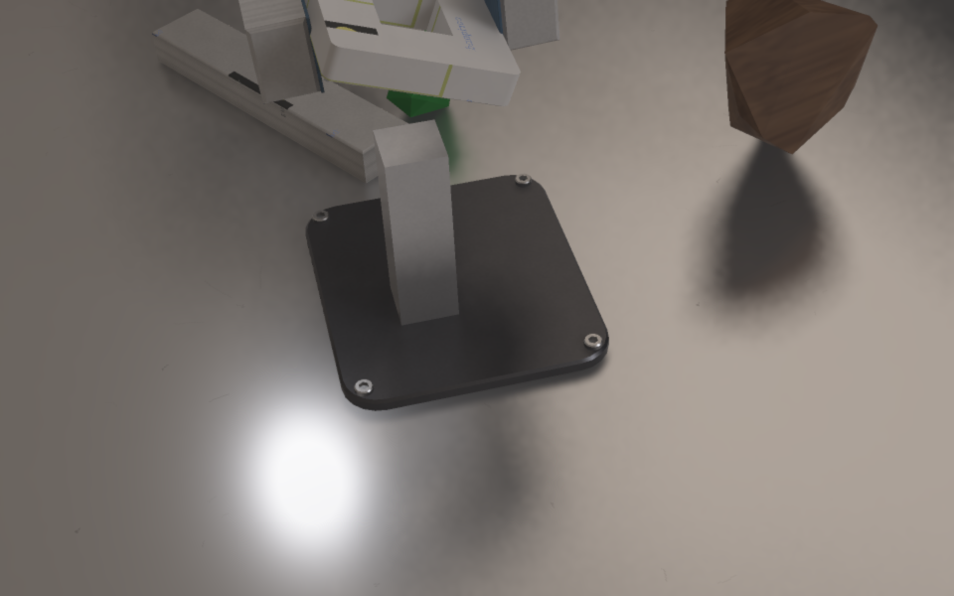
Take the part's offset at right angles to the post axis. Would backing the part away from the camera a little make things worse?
No

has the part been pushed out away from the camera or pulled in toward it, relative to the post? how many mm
pulled in toward the camera, 1.1 mm

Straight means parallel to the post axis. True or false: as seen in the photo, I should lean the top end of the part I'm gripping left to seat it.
True

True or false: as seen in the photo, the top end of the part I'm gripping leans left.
False

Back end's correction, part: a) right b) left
b

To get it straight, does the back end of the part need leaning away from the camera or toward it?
Toward the camera
